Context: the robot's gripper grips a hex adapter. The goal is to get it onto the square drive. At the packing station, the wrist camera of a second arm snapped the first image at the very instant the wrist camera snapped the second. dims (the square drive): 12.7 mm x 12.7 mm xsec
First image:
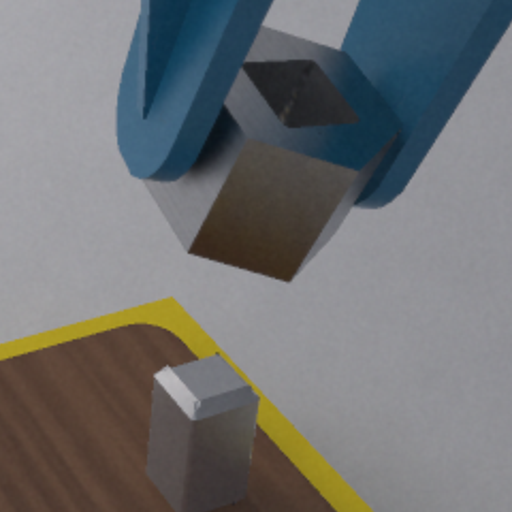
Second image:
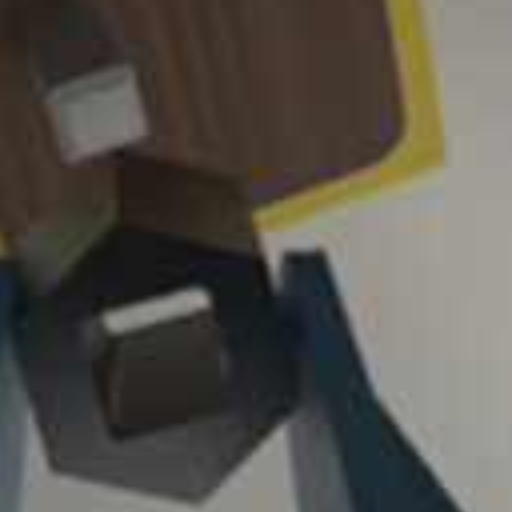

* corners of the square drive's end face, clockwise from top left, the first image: x=162, y=366, x=218, y=349, x=253, y=387, x=196, y=405

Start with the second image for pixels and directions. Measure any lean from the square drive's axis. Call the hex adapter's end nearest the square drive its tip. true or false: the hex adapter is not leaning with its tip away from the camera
false
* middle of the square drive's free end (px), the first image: x=207, y=377
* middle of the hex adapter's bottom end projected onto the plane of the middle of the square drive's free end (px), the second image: x=88, y=126
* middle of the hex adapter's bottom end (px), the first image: x=237, y=206
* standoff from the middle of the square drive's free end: 31.4 mm
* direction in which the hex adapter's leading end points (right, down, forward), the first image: [-0.28, 0.67, 0.68]
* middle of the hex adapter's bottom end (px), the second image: x=148, y=267
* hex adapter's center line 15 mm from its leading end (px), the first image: x=279, y=130
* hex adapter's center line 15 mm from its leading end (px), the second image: x=154, y=330

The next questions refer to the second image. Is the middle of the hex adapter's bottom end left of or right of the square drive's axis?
left

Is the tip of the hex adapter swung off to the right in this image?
Yes.
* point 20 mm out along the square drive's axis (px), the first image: x=219, y=273
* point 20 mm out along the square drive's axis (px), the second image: x=137, y=203
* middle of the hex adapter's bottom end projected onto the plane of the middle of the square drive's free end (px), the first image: x=217, y=373
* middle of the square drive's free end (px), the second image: x=100, y=120

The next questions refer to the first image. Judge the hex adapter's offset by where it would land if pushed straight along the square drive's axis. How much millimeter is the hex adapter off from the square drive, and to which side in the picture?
1.5 mm to the right

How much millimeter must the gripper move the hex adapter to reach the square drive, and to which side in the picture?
1.5 mm to the left
